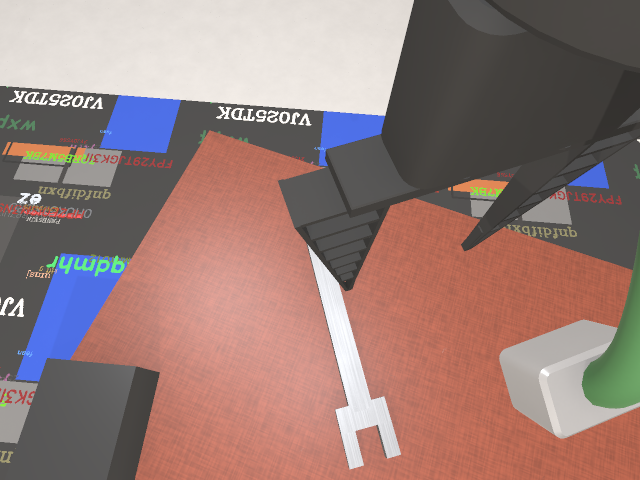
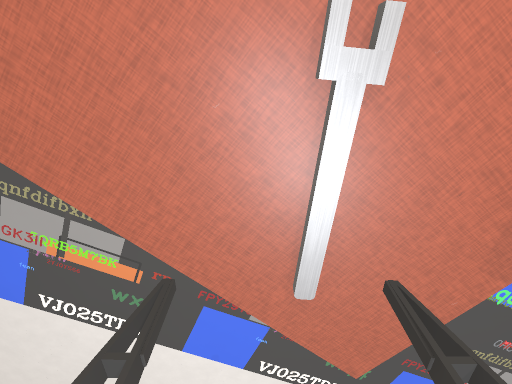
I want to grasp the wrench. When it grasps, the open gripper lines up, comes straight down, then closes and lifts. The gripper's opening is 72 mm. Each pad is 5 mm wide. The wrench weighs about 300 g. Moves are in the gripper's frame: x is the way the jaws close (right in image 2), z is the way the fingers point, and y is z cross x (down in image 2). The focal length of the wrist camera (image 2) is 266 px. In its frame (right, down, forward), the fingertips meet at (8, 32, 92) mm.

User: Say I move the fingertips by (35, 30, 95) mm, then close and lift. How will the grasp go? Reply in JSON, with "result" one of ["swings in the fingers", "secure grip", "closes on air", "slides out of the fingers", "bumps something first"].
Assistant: {"result": "secure grip"}

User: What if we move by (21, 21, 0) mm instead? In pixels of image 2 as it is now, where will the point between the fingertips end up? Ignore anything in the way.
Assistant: (332, 328)

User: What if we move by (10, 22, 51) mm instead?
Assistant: (289, 248)

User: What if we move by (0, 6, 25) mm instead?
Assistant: (274, 254)

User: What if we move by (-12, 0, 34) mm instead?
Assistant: (249, 231)
